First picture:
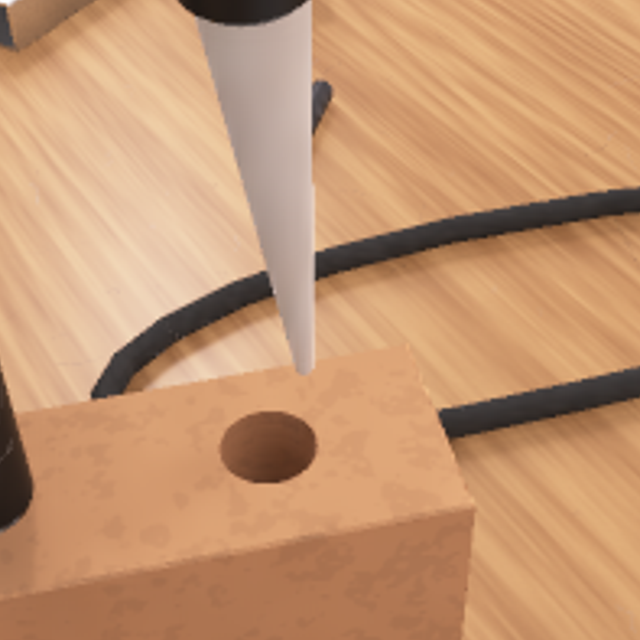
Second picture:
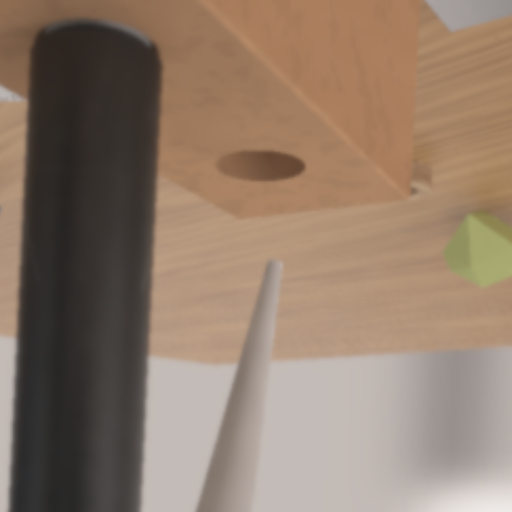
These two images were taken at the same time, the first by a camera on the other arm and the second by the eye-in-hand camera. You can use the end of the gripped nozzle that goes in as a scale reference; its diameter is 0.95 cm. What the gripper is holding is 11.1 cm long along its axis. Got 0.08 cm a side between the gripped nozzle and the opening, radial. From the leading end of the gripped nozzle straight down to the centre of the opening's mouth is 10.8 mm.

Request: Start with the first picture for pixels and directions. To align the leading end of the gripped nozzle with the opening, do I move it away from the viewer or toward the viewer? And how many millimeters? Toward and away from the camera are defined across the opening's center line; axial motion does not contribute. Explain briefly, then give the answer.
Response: The first picture: tip at (304, 368), opening at (268, 446)
The second picture: tip at (275, 262), opening at (260, 166)
Let g be the gap along the axis, d the offset away from the first picture's camera, and s the offset to the right in the first picture
s ≈ 4.4 mm
In the first picture it looks 8.0 mm out along the axis: 0.68 g + 0.74 d - 0.02 s = 8.0
In the second picture it looks 11.4 mm out along the axis: 0.95 g - 0.1 d + 0.31 s = 11.4
Solving: g = 10.7 mm, d = 1.1 mm
So: 1.1 mm toward
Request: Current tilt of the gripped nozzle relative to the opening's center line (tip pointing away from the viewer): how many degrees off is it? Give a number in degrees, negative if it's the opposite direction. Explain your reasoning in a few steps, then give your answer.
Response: If it were straight, the gripped nozzle would be seen about 46° from end-on
It's seen about 38° from end-on
Its rear end leans 46 - 38 = 8° toward the viewer, so its tip points away from the viewer
So: 8
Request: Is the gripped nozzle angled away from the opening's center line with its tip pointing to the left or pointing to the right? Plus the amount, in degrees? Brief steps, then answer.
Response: Tip at (304, 368)
30 mm back along its center line: (274, 157)
If it were straight, that would be at (293, 126)
The difference has a component of 21.3 px to the left
At about 11.29 px/mm, that's 21.3 / 11.29 = 1.9 mm
Its rear end leans asin(1.9 / 30) = 4° that way, so its tip points to the right
So: 4° right
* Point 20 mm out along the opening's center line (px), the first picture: (258, 312)
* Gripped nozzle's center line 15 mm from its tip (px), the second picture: (251, 378)
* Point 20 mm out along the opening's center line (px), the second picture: (252, 330)
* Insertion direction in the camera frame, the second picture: [0.05, -1.00, 0.00]
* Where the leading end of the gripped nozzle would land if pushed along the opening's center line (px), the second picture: (279, 177)
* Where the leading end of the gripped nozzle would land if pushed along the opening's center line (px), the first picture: (307, 436)
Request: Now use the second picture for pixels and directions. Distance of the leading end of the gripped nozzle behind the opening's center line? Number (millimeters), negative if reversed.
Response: 3.9
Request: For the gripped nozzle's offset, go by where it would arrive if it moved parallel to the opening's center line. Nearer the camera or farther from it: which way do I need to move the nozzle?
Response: Nearer the camera.
